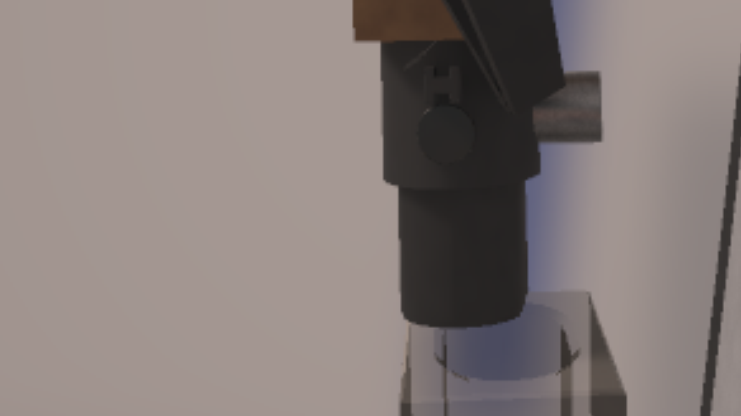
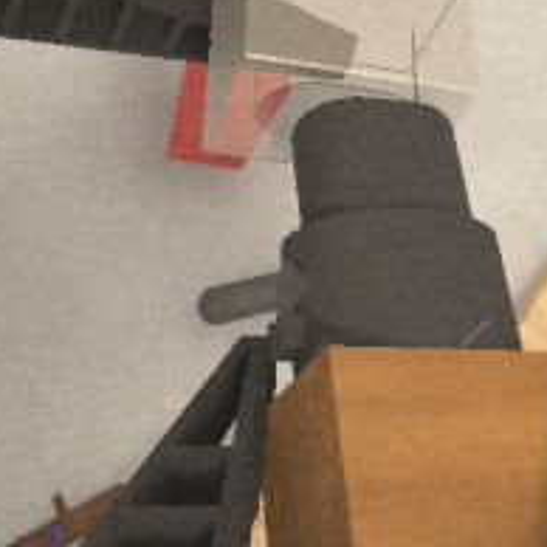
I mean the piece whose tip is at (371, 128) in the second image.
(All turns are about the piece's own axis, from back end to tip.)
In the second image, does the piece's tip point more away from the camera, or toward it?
Away

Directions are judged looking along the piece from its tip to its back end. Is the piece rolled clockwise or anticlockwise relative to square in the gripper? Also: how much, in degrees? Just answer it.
28° anticlockwise
